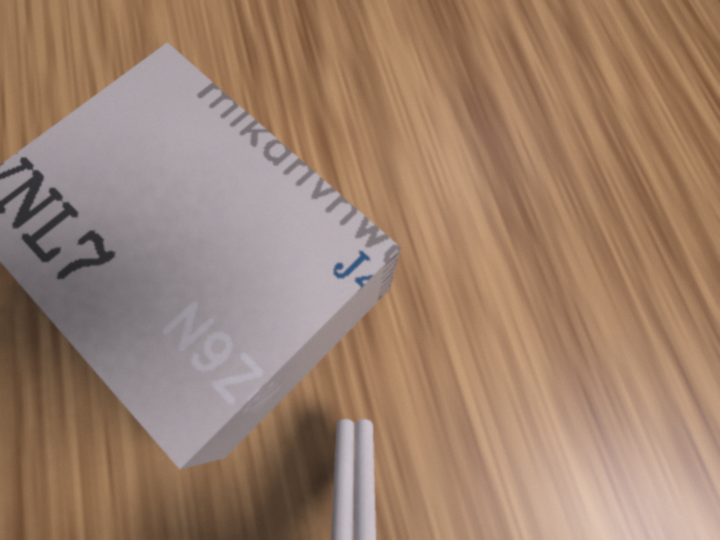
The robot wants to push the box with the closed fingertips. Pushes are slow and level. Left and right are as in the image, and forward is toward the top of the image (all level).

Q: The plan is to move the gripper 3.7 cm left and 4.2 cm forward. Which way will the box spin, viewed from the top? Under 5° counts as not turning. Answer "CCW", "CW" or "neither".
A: neither

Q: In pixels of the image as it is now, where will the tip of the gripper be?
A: (217, 273)

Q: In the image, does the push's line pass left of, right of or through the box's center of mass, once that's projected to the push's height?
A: Through it

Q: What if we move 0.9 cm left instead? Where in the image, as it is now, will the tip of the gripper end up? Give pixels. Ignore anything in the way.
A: (317, 440)

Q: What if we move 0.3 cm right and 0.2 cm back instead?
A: (366, 451)

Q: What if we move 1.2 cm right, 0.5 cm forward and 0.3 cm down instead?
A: (403, 417)

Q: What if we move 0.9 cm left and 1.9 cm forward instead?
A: (320, 362)

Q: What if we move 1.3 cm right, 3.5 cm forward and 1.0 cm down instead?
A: (401, 308)
